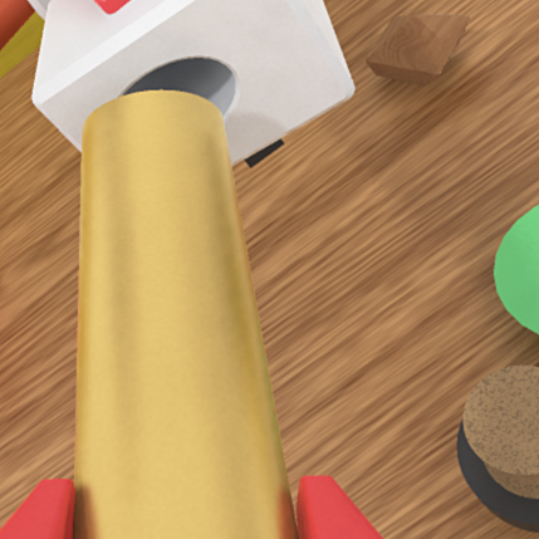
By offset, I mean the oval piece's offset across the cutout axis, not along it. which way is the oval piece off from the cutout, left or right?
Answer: left
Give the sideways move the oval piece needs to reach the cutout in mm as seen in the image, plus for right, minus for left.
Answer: +4.1 mm
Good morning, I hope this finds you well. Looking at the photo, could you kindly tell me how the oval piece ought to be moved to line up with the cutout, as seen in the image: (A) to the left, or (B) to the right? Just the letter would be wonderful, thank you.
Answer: B
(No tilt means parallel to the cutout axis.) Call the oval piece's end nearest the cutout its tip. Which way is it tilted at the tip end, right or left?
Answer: left
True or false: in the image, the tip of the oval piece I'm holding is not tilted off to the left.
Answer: False
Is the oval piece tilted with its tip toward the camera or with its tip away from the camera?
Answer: It's tilted 3° with its tip toward the camera.
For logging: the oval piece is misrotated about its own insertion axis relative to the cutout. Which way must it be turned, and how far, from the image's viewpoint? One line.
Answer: counterclockwise 30 degrees
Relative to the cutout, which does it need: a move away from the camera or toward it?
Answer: away
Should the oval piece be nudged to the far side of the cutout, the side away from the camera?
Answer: Yes
